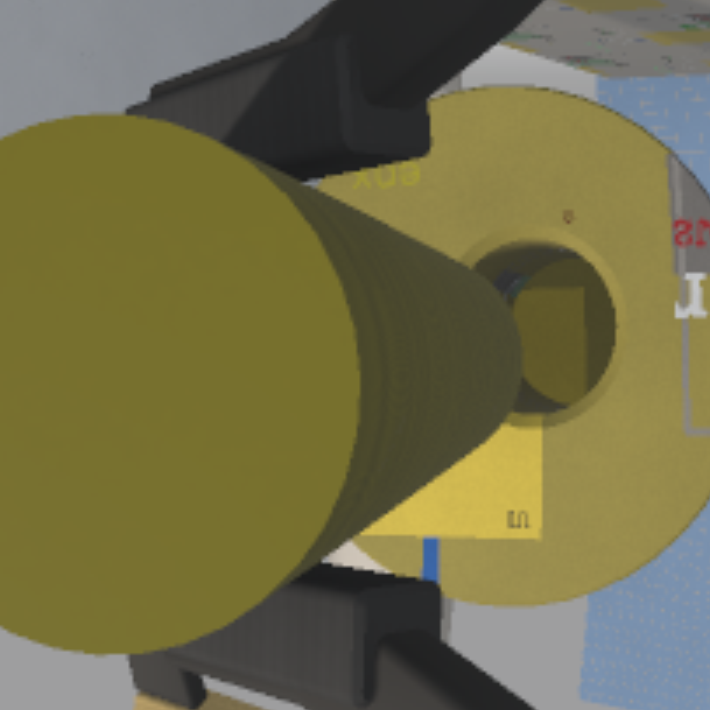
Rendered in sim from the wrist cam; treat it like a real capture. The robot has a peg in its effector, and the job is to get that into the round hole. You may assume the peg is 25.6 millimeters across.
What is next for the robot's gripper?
Swing the peg's tail end 7° left, pivoting on its tip. Move the peg 5.1 mm right and 5.0 mm up in the image. Then slide it straight in.
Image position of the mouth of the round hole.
(530, 326)
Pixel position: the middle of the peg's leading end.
(421, 359)
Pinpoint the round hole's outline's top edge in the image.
(530, 237)
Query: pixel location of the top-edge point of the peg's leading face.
(421, 254)
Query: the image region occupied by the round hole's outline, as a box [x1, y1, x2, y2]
[448, 238, 614, 414]
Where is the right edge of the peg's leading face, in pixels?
(522, 362)
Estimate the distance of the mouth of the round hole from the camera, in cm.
22.3 cm
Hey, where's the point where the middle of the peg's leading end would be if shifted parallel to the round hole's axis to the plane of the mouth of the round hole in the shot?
(498, 359)
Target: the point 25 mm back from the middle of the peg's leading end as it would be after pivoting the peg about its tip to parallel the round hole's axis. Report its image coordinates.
(361, 360)
